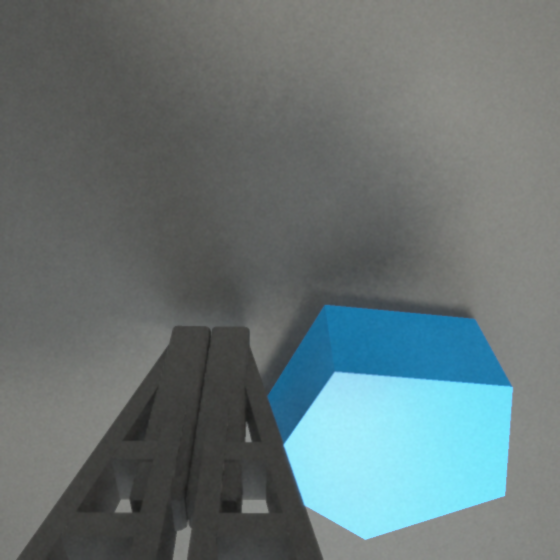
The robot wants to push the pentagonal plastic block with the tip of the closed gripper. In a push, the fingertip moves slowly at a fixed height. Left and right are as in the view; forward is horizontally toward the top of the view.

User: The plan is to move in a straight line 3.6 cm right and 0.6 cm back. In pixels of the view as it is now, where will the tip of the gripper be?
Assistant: [394, 361]

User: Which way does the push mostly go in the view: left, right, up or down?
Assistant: right

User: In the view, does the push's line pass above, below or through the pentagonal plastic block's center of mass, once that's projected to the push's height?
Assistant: Above it

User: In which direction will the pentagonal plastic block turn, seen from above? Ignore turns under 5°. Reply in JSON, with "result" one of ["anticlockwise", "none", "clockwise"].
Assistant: {"result": "clockwise"}
